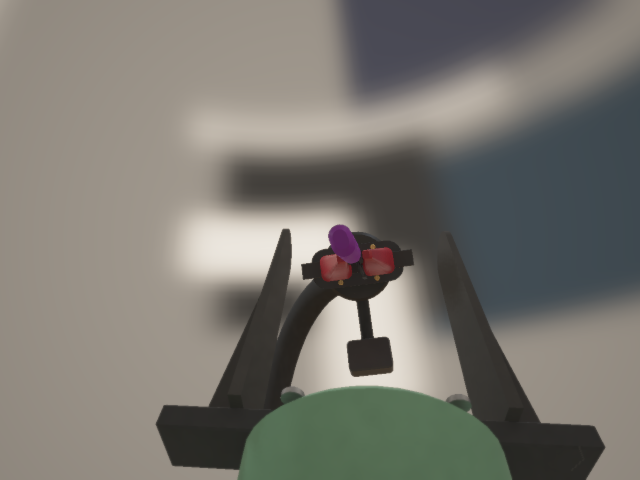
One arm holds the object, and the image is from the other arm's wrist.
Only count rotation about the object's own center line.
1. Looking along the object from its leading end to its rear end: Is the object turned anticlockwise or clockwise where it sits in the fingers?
Anticlockwise
